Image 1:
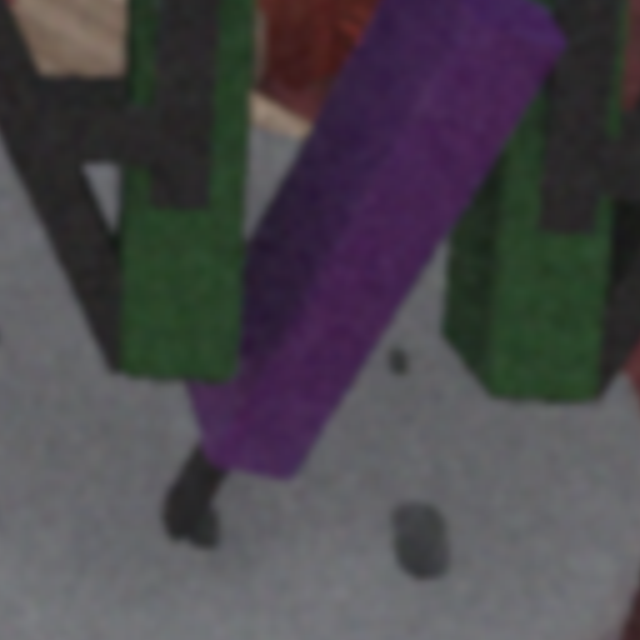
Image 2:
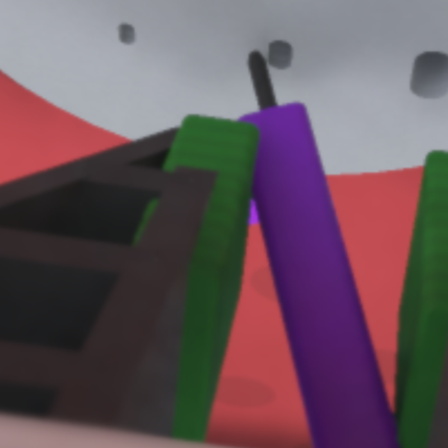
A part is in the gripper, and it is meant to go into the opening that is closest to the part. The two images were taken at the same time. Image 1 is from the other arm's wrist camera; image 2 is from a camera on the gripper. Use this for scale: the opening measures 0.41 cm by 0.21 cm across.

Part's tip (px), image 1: [170, 527]
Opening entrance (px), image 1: [204, 526]
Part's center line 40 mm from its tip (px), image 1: [478, 10]
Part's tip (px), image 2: [255, 59]
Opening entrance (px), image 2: [280, 55]
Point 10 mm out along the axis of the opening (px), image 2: [264, 146]
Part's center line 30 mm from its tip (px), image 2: [331, 350]
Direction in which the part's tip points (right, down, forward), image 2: [-0.25, -0.78, 0.57]
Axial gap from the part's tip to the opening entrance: 0.3 mm
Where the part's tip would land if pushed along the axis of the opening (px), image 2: [256, 56]
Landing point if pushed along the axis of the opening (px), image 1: [170, 531]

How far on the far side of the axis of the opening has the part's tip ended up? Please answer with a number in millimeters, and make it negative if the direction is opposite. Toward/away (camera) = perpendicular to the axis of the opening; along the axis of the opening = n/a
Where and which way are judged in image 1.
-0.9

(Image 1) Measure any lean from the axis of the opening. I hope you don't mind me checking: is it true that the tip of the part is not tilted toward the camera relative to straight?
No

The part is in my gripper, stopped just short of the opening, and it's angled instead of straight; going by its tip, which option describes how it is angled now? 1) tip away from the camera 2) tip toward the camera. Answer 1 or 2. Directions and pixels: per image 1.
2

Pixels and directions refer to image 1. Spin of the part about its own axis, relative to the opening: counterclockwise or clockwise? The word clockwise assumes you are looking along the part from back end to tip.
Counterclockwise

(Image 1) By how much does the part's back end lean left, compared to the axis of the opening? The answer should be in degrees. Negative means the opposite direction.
-19

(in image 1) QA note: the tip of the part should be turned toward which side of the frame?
Right

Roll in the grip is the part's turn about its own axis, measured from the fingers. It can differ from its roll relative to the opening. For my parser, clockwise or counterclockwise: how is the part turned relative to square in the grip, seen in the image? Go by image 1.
counterclockwise

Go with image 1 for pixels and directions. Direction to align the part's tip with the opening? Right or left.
Right

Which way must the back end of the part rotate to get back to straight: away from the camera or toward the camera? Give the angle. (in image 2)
Away from the camera, 4°

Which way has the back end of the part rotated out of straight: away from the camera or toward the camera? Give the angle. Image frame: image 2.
Toward the camera, 4°
